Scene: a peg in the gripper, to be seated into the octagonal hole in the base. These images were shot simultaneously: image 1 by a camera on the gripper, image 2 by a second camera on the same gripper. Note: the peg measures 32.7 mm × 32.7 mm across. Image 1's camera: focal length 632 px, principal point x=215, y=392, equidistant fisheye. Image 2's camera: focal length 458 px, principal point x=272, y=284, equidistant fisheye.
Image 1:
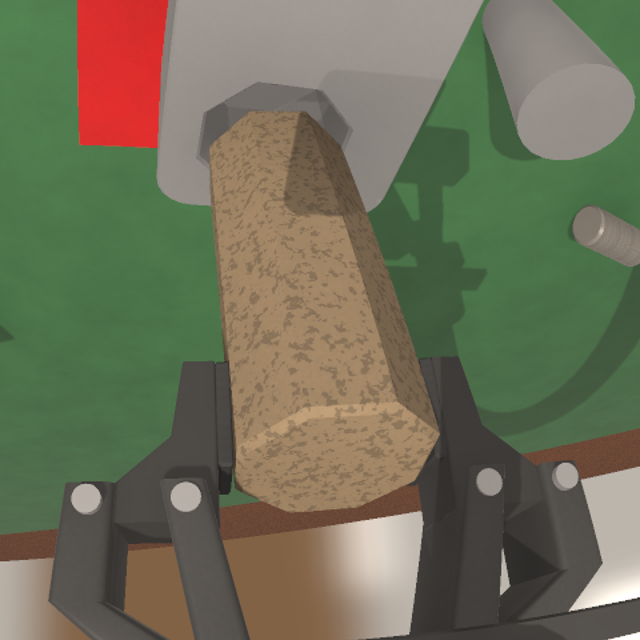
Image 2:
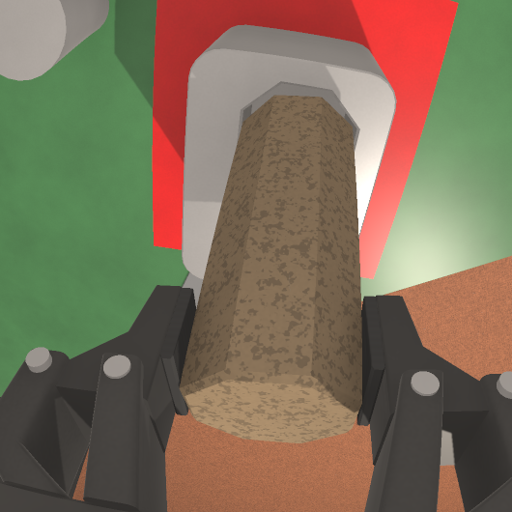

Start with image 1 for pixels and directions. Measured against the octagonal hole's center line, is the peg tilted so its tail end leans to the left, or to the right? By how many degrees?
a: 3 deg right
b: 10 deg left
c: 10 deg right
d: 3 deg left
a

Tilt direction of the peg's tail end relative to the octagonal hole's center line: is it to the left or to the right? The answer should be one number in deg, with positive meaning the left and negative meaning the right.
-3

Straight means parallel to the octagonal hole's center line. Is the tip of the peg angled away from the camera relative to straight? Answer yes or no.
yes

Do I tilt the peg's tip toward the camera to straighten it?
Yes.

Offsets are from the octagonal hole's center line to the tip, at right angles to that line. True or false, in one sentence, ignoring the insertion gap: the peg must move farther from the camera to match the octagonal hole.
False, it must not move farther from the camera.

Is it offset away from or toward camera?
Away
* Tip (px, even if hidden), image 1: x=273, y=164
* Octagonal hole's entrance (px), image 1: x=273, y=142
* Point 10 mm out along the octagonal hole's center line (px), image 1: x=277, y=169
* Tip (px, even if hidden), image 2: x=297, y=139
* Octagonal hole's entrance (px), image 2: x=296, y=141
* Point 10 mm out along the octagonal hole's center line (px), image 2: x=295, y=153
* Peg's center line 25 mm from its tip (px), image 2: x=292, y=191
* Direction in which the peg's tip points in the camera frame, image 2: [0.09, -0.79, 0.60]
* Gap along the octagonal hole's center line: 5.5 mm
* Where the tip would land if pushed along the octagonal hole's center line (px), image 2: x=297, y=133
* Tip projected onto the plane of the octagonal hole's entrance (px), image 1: x=271, y=150
